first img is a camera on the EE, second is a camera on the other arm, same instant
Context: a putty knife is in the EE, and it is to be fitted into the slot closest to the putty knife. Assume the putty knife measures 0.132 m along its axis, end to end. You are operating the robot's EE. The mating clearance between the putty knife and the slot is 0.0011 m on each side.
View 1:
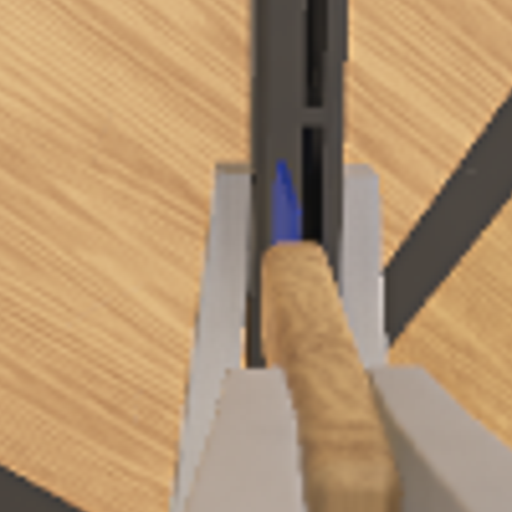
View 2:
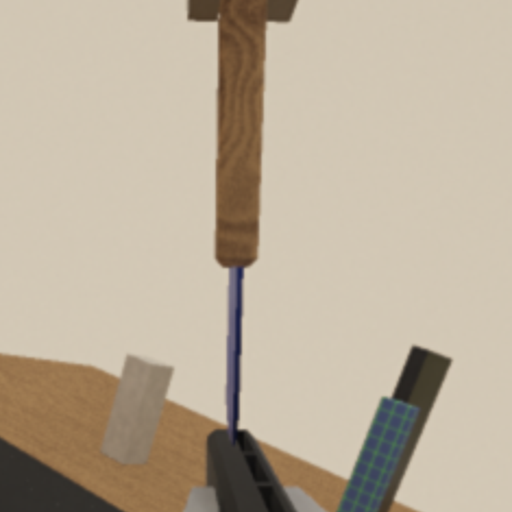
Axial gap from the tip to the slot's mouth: 9 mm
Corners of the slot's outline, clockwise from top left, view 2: [243, 454], [256, 454], [270, 482], [255, 482]
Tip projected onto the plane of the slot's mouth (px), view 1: [273, 210]
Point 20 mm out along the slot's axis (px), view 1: [321, 225]
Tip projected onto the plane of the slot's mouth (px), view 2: [230, 469]
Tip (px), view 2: [231, 438]

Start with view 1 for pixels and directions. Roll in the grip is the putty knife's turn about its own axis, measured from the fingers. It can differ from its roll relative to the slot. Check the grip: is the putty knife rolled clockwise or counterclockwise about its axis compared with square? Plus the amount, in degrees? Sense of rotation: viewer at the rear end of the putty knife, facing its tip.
Clockwise, 1°
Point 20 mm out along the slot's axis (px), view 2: [258, 395]
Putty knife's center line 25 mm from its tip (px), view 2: [233, 343]
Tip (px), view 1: [276, 221]
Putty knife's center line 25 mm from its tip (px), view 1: [284, 258]

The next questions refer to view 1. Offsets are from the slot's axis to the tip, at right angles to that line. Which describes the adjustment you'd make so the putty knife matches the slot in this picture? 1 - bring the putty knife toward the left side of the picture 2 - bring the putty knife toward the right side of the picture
2

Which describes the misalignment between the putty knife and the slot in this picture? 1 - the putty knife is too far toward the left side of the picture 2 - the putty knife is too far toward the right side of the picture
1
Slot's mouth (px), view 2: [255, 467]
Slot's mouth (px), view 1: [312, 198]
